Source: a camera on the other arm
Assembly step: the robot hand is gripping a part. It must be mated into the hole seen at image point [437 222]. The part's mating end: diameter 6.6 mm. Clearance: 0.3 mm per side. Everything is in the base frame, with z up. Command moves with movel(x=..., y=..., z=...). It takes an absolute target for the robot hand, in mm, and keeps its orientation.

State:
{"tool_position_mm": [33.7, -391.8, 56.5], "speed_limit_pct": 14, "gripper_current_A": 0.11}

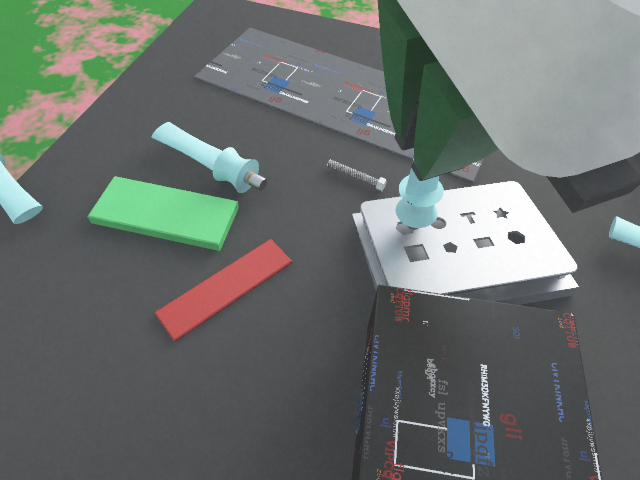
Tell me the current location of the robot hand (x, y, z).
[33.7, -391.8, 56.5]
